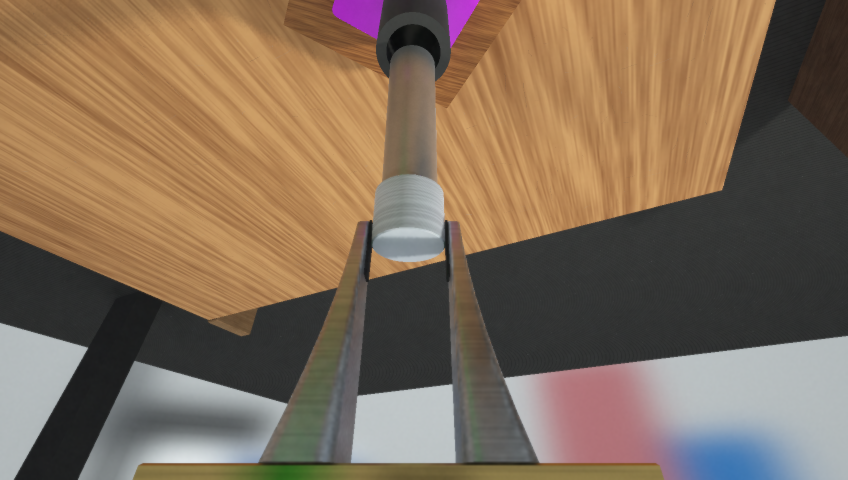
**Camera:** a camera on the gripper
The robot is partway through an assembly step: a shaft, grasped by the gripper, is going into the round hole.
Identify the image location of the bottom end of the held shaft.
x=412, y=66
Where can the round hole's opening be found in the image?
x=413, y=53
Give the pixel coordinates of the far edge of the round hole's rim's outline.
x=412, y=79
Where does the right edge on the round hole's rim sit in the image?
x=440, y=55
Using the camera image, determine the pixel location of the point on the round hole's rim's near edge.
x=414, y=24
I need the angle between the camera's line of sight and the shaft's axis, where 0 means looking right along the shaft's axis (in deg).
36°
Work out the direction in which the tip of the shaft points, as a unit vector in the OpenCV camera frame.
[0.00, -0.88, 0.47]
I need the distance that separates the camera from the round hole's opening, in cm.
21.6 cm
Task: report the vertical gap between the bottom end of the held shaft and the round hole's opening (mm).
4.1 mm
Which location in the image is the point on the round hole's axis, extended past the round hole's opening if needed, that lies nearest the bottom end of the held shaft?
x=413, y=57
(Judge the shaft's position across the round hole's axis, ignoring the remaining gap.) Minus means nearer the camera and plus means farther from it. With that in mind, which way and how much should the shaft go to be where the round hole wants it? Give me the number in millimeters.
-4.9 mm
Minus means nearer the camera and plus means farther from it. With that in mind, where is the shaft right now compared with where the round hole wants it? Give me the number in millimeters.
+4.9 mm
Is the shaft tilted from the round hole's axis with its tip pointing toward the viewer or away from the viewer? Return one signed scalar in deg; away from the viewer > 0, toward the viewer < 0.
-8
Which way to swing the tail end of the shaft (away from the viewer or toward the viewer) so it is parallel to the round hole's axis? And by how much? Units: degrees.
Toward, 8°
